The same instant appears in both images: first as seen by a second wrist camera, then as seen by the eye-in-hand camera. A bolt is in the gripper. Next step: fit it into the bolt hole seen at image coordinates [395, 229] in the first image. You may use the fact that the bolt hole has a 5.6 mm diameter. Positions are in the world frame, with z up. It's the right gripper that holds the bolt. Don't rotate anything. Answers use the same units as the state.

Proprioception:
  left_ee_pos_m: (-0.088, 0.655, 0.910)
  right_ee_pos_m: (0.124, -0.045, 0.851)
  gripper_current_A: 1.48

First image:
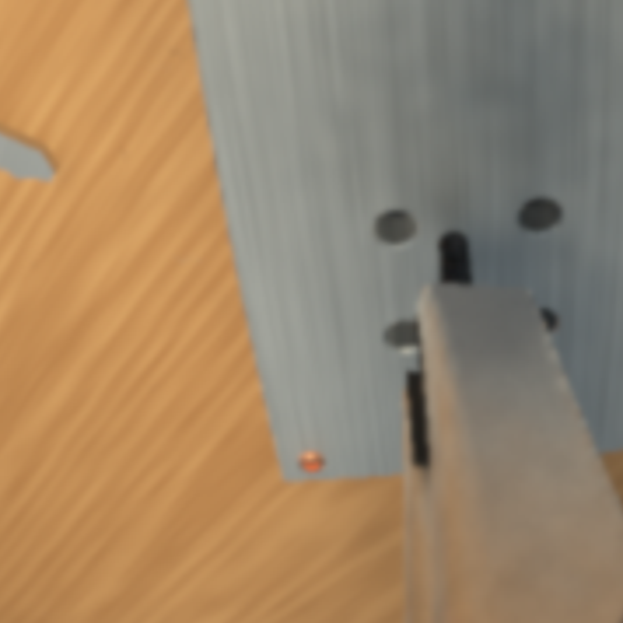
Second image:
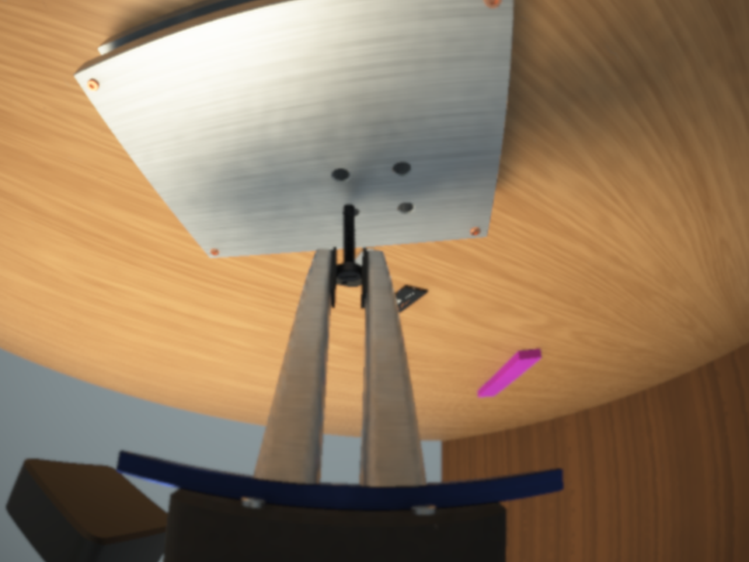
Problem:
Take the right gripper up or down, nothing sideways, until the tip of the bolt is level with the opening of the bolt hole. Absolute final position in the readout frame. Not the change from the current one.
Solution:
(0.124, -0.045, 0.848)
